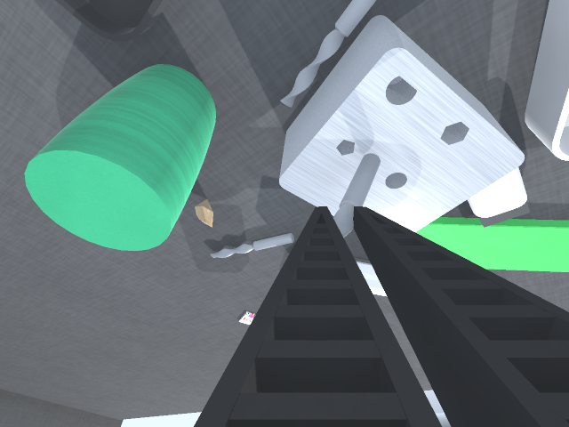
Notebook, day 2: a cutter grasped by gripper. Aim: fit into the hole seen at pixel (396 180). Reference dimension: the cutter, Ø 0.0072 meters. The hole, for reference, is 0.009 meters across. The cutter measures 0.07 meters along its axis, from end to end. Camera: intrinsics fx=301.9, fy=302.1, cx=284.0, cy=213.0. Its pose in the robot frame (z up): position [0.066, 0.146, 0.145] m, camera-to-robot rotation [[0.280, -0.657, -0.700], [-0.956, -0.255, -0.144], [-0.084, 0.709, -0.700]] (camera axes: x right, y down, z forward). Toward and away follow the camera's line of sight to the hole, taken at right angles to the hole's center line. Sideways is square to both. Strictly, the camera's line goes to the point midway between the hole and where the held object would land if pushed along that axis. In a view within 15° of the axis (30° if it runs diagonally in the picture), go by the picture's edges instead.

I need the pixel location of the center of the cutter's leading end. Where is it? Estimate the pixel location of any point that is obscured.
(371, 160)
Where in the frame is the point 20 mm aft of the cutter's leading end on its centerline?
(358, 189)
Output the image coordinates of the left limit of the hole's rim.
(385, 183)
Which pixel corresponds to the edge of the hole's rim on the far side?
(397, 188)
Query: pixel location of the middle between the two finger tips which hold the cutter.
(339, 216)
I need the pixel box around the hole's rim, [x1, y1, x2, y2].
[385, 172, 407, 188]
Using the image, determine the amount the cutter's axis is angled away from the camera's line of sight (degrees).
34
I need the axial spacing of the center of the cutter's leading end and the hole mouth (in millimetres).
2
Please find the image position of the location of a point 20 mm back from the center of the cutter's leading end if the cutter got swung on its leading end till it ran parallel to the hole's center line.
(378, 193)
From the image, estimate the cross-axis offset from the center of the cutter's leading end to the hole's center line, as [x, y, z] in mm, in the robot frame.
[-7.5, -15.7, 0.0]
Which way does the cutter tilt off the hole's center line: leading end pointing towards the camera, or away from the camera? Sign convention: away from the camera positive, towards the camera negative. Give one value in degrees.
9
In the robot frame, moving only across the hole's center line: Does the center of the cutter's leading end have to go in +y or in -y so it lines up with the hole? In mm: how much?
16 mm -y
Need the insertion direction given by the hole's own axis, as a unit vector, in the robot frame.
[0.00, 0.00, -1.00]
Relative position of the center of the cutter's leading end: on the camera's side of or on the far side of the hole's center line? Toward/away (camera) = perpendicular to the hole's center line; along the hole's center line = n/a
Camera's side
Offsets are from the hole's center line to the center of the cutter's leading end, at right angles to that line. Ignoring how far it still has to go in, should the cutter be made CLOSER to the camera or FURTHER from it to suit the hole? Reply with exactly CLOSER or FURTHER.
FURTHER
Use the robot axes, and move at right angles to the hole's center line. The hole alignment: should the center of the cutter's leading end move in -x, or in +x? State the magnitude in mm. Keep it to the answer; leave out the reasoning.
8 mm -x
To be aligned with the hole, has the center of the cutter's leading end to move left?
No
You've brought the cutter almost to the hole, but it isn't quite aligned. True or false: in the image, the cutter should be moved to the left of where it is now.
False
